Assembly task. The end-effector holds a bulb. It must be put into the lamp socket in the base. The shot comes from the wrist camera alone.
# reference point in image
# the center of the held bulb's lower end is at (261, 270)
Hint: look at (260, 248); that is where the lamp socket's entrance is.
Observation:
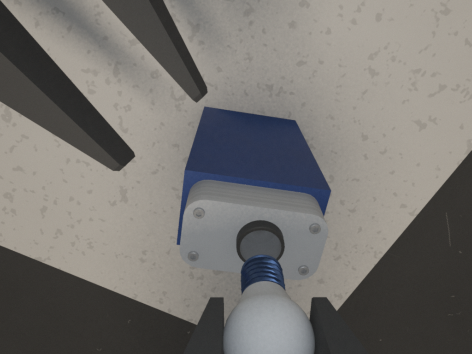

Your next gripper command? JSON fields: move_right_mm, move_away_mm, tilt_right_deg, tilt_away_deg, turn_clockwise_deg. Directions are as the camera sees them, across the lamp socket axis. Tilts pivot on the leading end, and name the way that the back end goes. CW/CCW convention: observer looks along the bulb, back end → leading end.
{"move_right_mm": 0.5, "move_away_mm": -0.1, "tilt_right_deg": 0, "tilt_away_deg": 0, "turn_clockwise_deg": 0}
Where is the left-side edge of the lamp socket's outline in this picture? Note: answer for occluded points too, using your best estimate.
(240, 249)
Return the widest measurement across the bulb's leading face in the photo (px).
40
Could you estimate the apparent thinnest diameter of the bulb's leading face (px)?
32
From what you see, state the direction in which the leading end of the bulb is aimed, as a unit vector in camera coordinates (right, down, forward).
[0.00, -0.41, 0.91]
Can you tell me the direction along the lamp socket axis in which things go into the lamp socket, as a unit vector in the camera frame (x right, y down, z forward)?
[0.00, -0.41, 0.91]
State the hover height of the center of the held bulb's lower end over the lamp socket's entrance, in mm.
13
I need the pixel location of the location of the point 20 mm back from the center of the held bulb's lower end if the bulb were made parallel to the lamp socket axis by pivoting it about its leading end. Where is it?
(265, 314)
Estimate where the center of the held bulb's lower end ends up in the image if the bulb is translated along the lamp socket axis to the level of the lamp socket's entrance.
(259, 248)
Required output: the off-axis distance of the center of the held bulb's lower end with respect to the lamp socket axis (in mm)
0
